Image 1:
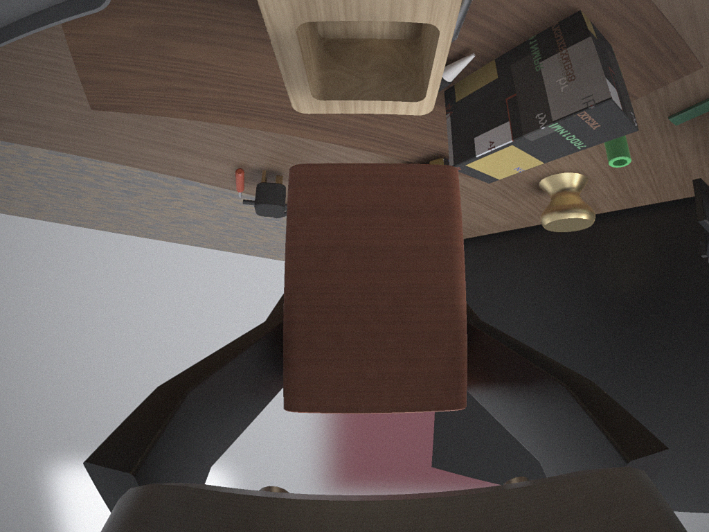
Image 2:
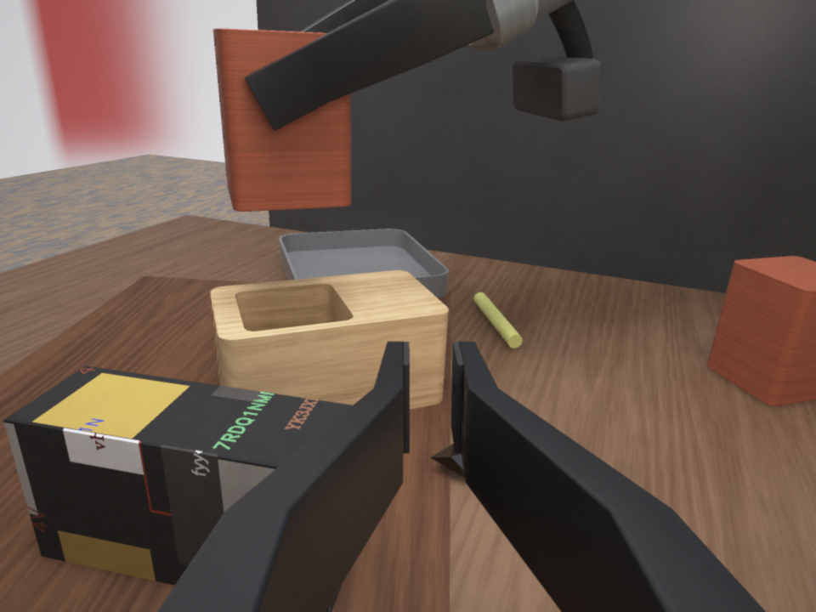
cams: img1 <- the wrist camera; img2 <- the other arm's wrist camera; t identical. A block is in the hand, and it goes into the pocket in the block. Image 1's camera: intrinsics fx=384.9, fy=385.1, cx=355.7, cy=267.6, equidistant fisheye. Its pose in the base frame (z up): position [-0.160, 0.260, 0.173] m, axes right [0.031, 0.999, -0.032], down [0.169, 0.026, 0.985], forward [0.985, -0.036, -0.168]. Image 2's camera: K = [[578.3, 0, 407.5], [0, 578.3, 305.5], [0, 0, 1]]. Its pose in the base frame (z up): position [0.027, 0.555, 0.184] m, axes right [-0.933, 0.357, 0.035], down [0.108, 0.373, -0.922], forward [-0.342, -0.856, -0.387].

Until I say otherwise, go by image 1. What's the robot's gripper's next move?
Move the block 3 mm to the left and 1 mm toward the viewer. Then guide it straight in.
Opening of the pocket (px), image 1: (368, 65)
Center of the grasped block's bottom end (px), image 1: (371, 193)
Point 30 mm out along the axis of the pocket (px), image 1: (366, 121)
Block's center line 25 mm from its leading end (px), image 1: (372, 258)
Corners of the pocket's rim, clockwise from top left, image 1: (294, 22), (441, 24), (424, 102), (312, 100)
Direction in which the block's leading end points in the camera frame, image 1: [0.00, -0.99, 0.16]
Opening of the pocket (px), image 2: (292, 305)
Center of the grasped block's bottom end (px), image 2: (286, 195)
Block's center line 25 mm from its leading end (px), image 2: (284, 144)
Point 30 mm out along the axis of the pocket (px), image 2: (289, 253)
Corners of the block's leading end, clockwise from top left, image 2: (226, 184), (329, 181), (353, 206), (233, 212)
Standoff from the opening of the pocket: 62 mm
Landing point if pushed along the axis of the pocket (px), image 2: (291, 307)
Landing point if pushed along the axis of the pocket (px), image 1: (373, 66)
